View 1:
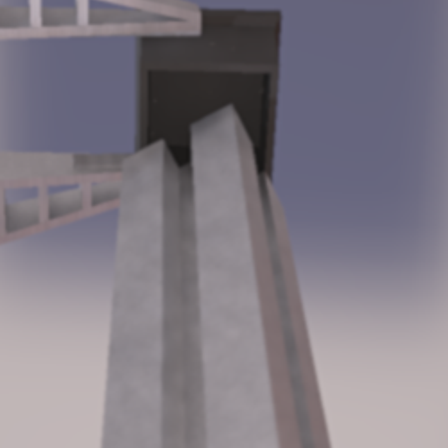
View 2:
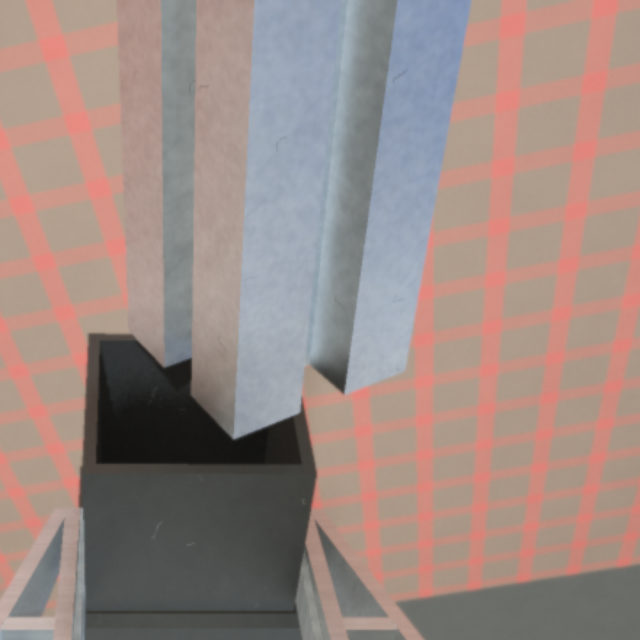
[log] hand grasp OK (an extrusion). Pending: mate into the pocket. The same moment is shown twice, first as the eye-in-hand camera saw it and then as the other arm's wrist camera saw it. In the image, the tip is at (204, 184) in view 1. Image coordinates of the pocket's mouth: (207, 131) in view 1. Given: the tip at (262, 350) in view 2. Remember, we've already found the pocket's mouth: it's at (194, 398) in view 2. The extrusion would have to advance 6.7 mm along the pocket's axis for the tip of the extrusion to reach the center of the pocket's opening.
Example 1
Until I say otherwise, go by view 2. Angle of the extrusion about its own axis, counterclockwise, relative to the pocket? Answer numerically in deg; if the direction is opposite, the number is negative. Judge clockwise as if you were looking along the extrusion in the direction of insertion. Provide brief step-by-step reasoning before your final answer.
Across its tip, its midline runs from (177, 381) to (342, 321)
Matched to the pocket, that would run from (163, 352) to (361, 347)
So it's rolled about 29° counterclockwise
=> +29
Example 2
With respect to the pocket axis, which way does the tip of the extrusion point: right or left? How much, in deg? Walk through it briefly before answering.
Tip at (262, 350)
30 mm back along its center line: (282, 55)
If it were straight, that would be at (295, 57)
The difference has a component of 13.3 px left
At about 12.23 px/mm, that's 13.3 / 12.23 = 1.1 mm
Its rear end leans asin(1.1 / 30) = 2° that way, so its tip points right
=> Right, 2°
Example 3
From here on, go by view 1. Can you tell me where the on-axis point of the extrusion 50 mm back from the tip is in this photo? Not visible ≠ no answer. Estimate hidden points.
(213, 317)
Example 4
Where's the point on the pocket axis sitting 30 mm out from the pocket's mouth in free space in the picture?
(209, 203)
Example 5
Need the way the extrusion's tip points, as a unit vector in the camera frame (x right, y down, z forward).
[-0.01, -0.56, 0.83]
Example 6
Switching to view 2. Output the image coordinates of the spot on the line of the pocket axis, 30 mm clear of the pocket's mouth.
(210, 130)
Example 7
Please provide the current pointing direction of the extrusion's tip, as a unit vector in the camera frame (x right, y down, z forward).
[0.02, 0.76, 0.65]
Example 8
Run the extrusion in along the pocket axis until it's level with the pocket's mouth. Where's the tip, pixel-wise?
(257, 401)
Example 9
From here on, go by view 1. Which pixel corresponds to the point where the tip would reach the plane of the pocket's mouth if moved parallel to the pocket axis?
(203, 169)
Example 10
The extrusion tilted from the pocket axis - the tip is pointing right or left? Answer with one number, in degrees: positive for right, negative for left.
-1
